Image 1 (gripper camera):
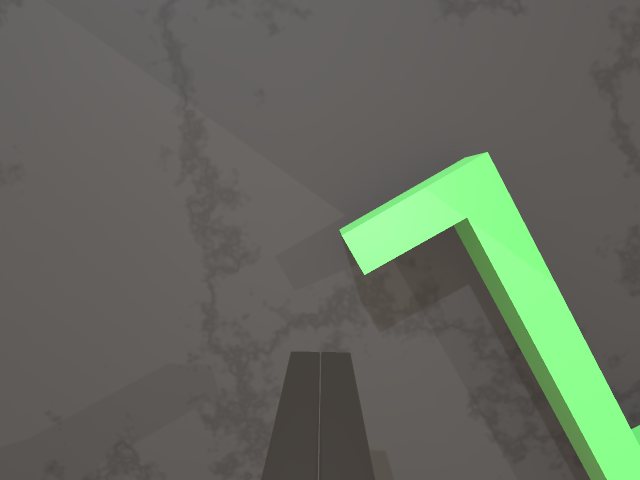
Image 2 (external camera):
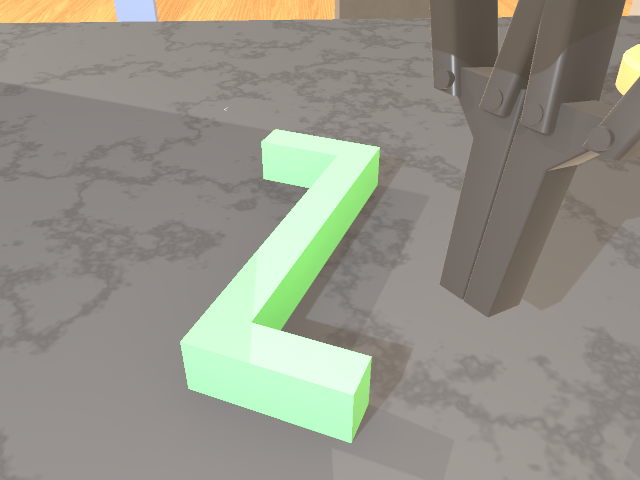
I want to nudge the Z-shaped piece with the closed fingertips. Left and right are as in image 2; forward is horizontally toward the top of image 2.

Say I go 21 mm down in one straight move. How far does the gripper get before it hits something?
All the way
